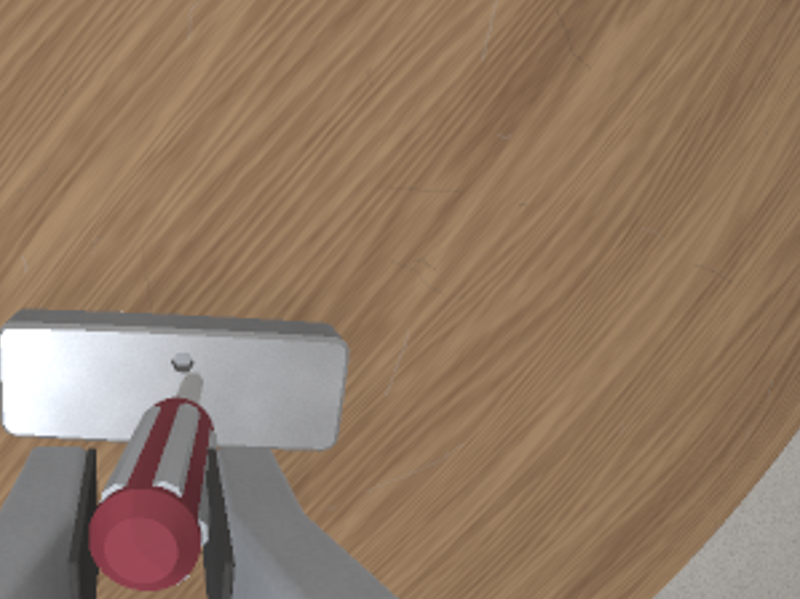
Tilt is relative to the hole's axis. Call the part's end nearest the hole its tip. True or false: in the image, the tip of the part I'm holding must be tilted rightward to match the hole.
False

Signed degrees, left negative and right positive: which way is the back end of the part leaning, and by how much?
-4°

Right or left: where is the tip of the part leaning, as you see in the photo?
right

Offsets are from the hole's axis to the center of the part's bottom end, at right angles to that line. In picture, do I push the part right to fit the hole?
No

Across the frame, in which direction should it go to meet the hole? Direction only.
left

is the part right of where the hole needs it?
yes

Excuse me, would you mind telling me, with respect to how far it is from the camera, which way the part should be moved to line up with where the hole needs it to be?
Nearer the camera

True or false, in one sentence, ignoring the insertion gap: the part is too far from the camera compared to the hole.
True, it is too far from the camera.

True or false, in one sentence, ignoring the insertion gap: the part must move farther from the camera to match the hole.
False, it must not move farther from the camera.

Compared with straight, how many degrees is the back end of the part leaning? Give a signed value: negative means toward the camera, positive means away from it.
-7°
